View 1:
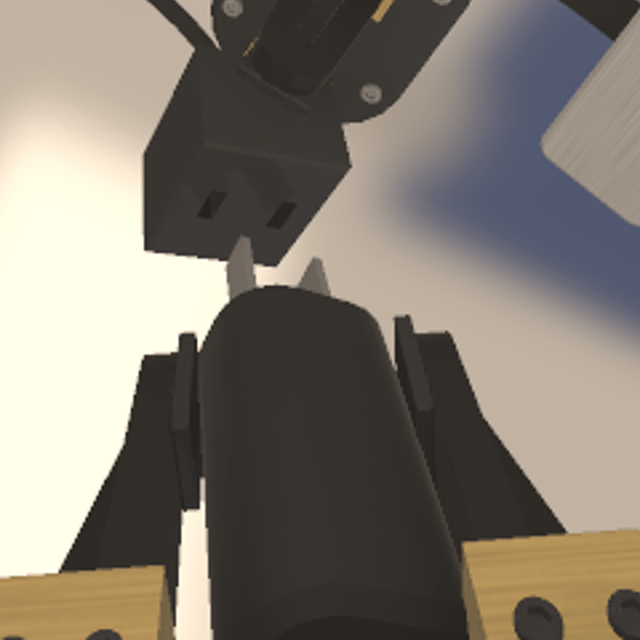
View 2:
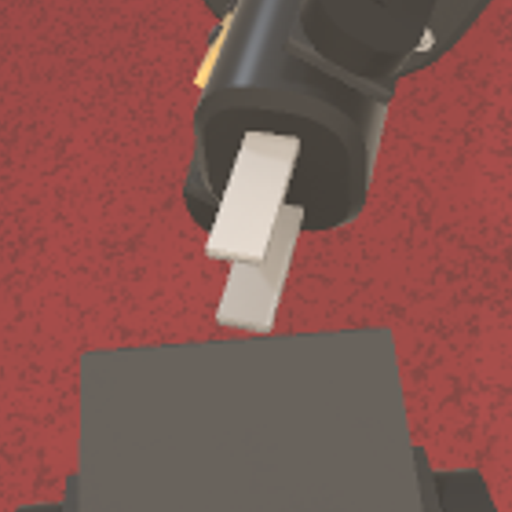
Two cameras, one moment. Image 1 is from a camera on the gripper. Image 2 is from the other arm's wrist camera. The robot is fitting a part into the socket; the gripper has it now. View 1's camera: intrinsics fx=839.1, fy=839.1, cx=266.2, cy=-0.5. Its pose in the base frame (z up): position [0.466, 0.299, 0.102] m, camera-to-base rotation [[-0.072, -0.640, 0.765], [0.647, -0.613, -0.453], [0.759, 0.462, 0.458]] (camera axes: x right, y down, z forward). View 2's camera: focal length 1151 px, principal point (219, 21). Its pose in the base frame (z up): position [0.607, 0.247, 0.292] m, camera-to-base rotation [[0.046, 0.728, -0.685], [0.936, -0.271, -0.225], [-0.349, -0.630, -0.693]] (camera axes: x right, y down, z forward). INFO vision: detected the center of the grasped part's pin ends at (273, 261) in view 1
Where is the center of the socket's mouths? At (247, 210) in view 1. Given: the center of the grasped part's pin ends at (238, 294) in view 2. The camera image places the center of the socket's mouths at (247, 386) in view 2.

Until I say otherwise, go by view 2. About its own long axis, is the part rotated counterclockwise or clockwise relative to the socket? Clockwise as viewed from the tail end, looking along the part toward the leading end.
Clockwise

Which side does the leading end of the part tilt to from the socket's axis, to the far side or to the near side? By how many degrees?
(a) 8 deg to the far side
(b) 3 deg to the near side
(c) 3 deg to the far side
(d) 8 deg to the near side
d

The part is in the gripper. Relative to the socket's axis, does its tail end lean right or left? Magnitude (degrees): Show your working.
Leading end at (238, 294)
30 mm back along its center line: (298, 102)
If it were straight, that would be at (220, 78)
The difference has a component of 76.4 px right
At about 7.81 px/mm, that's 76.4 / 7.81 = 9.8 mm
Its tail end leans asin(9.8 / 30) = 19° that way, so its leading end points left
Answer: 19 deg right

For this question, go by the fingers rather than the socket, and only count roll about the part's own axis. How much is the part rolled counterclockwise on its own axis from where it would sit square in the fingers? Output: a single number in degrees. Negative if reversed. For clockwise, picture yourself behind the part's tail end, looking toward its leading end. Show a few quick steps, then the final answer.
Across its leading end, its midline runs from (211, 289) to (265, 299)
Square in the fingers, that would run from (213, 282) to (263, 307)
So it's rolled about 28° clockwise
Answer: -28

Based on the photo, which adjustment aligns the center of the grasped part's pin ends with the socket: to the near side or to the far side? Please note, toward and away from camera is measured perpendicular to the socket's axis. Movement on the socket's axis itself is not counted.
Far side

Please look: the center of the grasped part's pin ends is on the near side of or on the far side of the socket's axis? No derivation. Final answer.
Near side
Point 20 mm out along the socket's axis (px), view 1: (260, 323)
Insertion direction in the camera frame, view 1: [-0.11, -0.67, 0.74]
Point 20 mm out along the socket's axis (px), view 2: (233, 223)
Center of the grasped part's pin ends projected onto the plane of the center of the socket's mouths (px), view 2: (244, 372)
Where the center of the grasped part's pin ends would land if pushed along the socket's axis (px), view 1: (266, 213)

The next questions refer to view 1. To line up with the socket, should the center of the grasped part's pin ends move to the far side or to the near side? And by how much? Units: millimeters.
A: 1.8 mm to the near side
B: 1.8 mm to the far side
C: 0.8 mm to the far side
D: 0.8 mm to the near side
A

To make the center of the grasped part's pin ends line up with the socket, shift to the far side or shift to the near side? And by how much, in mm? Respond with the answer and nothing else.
1.8 mm to the near side

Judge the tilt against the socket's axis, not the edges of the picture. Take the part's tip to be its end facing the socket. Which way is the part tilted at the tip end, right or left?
Left
